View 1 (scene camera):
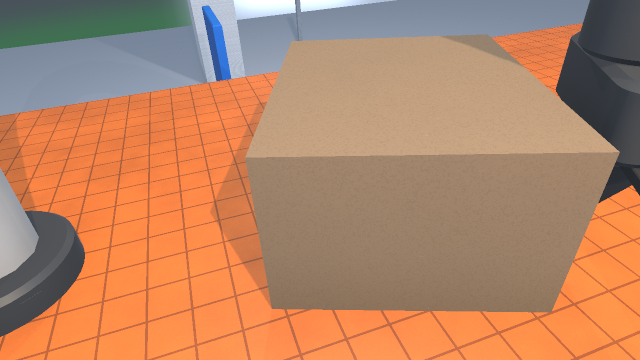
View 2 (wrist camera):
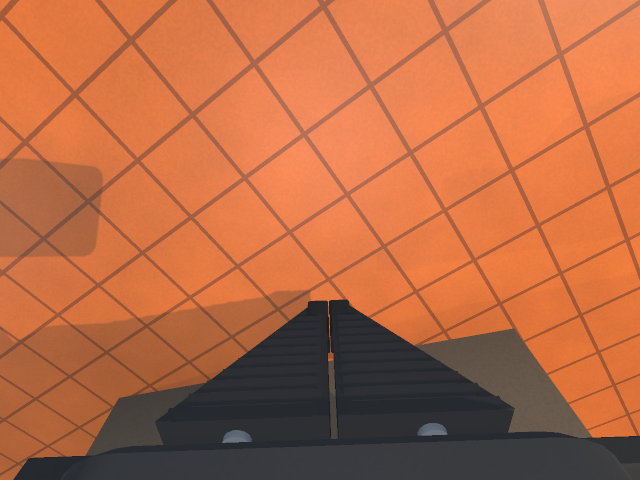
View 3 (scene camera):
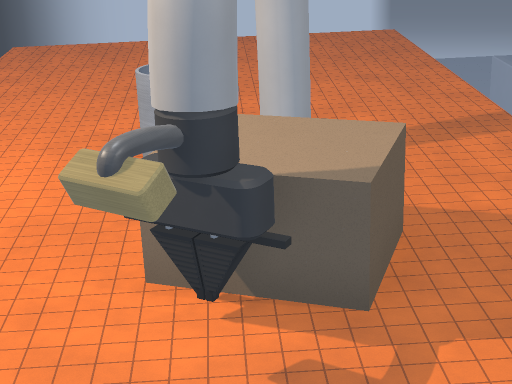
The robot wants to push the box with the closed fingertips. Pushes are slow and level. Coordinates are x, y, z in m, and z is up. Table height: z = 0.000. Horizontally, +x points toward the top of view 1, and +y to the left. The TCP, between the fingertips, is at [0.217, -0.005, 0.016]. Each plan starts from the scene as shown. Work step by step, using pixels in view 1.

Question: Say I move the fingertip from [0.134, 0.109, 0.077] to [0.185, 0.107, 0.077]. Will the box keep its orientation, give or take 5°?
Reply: Center of mass: [396, 150]
Path: [428, 223] to [410, 152]
Looking along the push, its line passes 0.001 m left of the center of mass.
That leaves almost no lever to turn it.
Answer: Yes.

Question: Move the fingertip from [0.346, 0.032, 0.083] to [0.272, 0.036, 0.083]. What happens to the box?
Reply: Center of mass: [396, 150]
Path: [468, 38] to [498, 70]
Looking along the push, its line passes 0.065 m left of the center of mass.
Pushing on the left turns it clockwise.
Answer: It slides, and turns clockwise by about 20° (seen from above).
